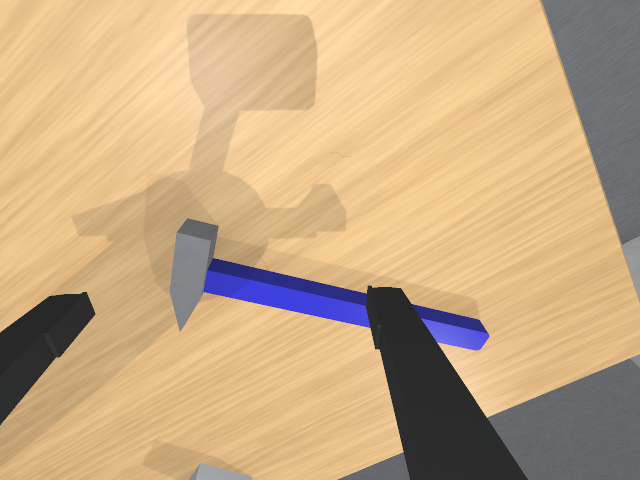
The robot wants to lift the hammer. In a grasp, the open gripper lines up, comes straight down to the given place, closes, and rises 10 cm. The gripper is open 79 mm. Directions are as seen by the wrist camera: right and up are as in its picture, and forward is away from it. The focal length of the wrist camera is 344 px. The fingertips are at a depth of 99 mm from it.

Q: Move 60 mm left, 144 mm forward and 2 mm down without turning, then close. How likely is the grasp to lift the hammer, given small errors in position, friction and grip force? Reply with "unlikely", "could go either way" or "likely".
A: likely

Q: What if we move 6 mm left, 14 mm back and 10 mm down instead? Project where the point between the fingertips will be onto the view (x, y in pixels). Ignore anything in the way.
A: [190, 349]

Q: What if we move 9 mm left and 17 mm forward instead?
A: [216, 291]

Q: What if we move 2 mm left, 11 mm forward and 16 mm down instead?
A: [233, 343]

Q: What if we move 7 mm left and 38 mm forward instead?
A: [238, 283]

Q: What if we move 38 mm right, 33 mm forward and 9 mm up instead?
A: [351, 260]

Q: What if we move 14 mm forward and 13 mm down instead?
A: [241, 330]

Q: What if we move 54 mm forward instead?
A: [261, 278]

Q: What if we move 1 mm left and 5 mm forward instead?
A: [230, 296]
